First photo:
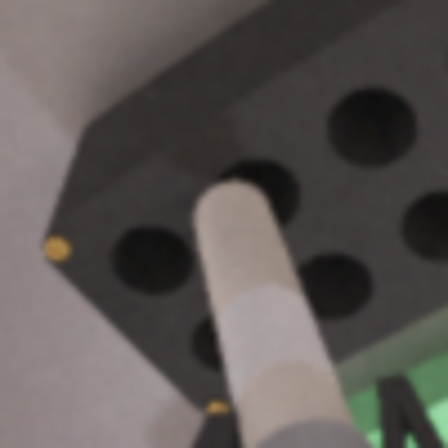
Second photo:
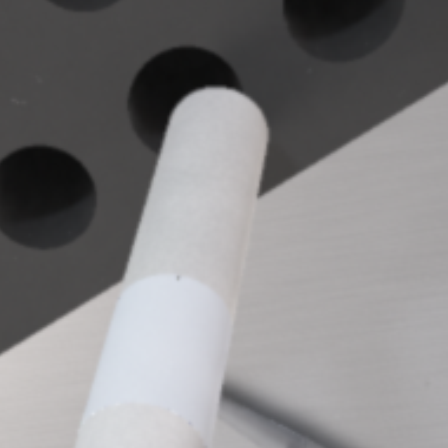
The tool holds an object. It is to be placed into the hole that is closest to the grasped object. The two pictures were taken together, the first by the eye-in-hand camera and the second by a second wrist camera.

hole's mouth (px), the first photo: [257, 196]
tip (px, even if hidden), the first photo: [231, 216]
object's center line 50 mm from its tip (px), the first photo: [260, 312]
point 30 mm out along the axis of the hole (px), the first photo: [253, 265]
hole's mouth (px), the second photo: [185, 104]
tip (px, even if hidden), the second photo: [218, 130]
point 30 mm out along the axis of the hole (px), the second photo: [191, 167]
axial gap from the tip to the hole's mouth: 11 mm
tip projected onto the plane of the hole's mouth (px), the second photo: [215, 110]
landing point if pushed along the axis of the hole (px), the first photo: [233, 193]
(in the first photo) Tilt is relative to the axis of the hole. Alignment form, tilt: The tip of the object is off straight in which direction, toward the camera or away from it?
The tip is off straight by 10° away from the camera.
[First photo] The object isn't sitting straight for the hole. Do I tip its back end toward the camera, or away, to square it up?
Away
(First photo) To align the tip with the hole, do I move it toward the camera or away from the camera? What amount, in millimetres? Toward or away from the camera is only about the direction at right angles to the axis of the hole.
0 mm
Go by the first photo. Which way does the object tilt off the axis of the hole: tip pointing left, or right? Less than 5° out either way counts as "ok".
left
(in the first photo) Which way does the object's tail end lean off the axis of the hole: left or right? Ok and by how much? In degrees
right, 9°
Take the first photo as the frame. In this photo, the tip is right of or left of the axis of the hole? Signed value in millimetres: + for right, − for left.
-6
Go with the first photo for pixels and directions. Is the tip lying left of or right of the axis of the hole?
left
